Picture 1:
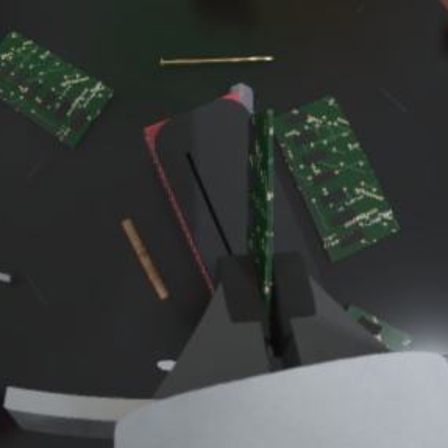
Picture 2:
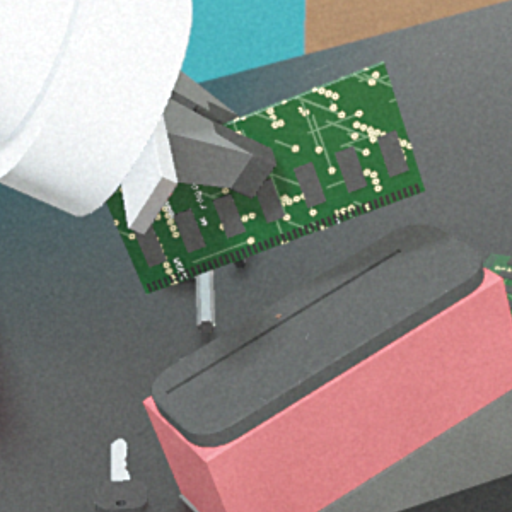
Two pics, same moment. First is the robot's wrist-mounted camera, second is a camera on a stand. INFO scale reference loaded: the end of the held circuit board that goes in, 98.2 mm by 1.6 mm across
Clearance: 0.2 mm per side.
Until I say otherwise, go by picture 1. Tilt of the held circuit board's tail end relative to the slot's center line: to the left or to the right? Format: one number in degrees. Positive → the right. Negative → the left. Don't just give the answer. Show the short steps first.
Leading end at (248, 251)
30 mm back along its center line: (259, 273)
If it were straight, that would be at (269, 268)
The difference has a component of 9.9 px to the left
At about 3.24 px/mm, that's 9.9 / 3.24 = 3.1 mm
Its tail end leans asin(3.1 / 30) = 6° that way, so its leading end points to the right
Final answer: -6
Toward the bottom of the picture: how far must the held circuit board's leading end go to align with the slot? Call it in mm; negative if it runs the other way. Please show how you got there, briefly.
Leading end at (248, 251), slot at (231, 255)
Gap along the axis ≈ 31.5 mm
Pushed straight in, it lands at (233, 238)
Its miss has a component of 16.9 px toward the top of the picture
Scale that way ≈ 2.22 px/mm
Offset = 16.9 / 2.22 = 7.6 mm
Final answer: 7.6
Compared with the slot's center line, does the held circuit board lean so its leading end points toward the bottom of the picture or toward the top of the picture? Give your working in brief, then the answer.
Leading end at (248, 251)
30 mm back along its center line: (259, 273)
If it were straight, that would be at (269, 268)
The difference has a component of 3.9 px toward the bottom of the picture
At about 3.1 px/mm, that's 3.9 / 3.1 = 1.3 mm
Its tail end leans asin(1.3 / 30) = 2° that way, so its leading end points toward the top of the picture
Final answer: Up
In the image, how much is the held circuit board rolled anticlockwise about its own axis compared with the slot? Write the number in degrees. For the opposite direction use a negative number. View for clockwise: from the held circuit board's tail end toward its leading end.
-23
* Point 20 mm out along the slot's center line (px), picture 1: (240, 265)
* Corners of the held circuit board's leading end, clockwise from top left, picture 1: (247, 126), (252, 126), (246, 362), (241, 362)
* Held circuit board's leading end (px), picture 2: (282, 243)
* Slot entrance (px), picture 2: (284, 320)
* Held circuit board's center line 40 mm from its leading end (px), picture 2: (243, 140)
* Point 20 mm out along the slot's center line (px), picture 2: (269, 276)
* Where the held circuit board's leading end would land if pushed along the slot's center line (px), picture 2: (306, 315)
